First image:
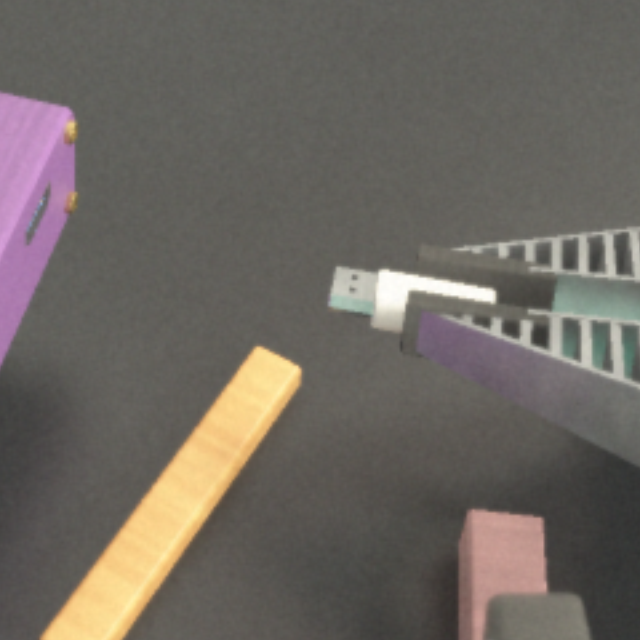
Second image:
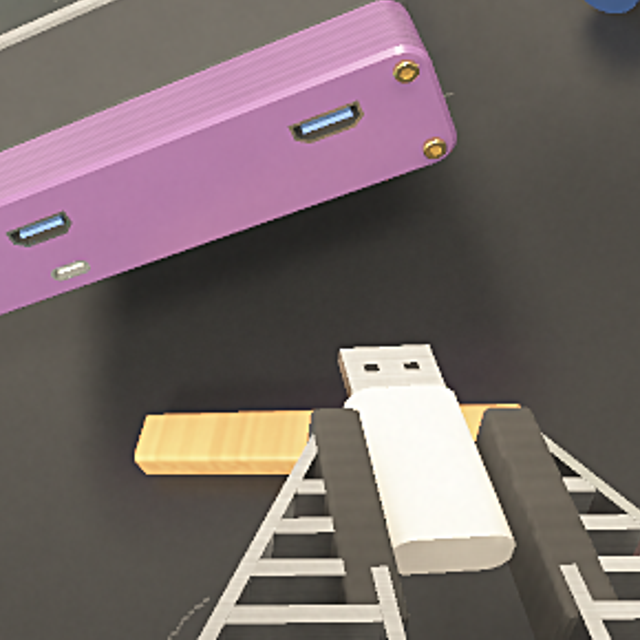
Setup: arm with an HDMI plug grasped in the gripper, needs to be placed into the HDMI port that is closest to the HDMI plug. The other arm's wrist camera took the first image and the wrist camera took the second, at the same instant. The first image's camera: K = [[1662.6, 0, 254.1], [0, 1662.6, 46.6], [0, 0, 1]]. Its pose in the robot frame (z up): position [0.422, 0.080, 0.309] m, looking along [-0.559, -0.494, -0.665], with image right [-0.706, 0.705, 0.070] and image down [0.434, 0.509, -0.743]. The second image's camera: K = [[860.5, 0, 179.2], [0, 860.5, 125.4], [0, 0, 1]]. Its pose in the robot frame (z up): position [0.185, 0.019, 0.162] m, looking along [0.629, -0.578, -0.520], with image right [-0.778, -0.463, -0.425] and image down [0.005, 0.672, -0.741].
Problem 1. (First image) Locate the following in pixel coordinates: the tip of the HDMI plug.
[331, 290]
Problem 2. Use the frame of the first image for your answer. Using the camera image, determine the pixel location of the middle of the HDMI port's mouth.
[38, 215]
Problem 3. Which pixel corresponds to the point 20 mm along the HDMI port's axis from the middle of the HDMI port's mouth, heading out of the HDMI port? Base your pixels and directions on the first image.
[131, 237]
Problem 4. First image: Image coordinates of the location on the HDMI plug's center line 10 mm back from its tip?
[380, 298]
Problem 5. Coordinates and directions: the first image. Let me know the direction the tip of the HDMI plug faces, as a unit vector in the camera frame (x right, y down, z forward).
[-0.98, -0.17, 0.08]
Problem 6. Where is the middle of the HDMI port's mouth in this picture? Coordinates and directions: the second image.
[327, 124]
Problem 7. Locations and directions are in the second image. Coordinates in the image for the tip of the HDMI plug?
[381, 355]
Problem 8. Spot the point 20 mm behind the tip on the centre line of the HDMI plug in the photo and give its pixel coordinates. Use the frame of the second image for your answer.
[420, 467]
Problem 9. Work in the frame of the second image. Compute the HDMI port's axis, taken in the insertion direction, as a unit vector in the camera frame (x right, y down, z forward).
[-0.01, -0.57, 0.82]
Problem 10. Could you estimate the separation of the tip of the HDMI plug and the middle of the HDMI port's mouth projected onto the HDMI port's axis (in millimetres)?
62.1
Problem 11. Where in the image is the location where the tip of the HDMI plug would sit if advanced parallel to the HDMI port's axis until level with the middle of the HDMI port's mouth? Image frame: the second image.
[324, 127]
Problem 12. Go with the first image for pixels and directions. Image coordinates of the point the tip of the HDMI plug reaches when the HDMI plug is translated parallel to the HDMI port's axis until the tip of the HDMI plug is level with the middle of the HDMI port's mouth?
[36, 220]
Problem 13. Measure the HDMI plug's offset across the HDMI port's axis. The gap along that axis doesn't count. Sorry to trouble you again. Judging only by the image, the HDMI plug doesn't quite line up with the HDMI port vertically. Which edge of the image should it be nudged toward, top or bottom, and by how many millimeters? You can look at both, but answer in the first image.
Top, 1.1 mm
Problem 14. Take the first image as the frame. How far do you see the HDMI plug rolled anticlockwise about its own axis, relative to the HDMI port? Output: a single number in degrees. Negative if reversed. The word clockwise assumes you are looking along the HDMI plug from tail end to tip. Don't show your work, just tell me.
-26
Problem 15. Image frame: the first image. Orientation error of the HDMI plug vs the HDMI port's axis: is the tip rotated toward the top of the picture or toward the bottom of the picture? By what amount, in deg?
3 degrees down
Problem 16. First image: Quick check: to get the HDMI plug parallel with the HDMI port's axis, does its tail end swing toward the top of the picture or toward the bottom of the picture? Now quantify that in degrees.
3 degrees down
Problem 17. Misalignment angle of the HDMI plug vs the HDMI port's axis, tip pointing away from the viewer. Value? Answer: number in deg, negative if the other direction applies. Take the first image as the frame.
-2
